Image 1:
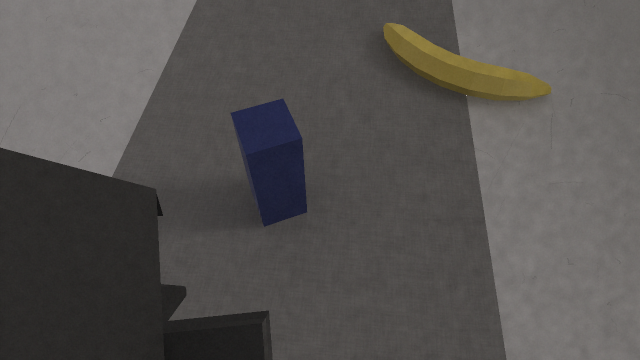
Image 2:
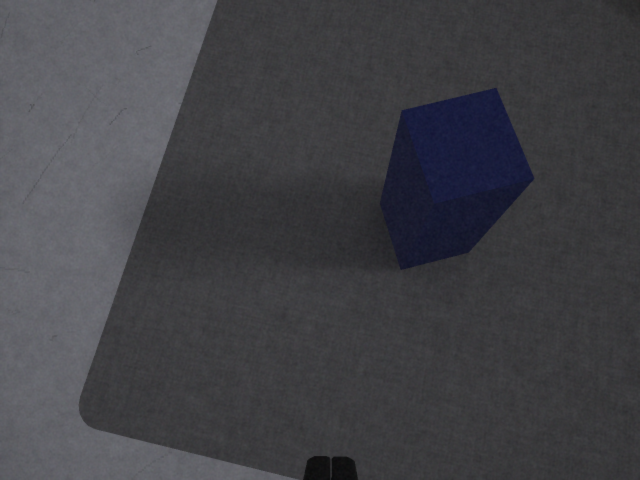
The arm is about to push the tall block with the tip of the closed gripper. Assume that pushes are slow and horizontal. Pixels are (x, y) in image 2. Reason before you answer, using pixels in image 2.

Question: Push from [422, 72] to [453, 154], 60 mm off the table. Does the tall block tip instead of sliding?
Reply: Center of mass: [440, 193]
The push is 60 mm up, and the edge of the base is 15 mm past the center of mass.
Tipping takes table friction over about 0.2, and most tables have more.
Answer: Yes
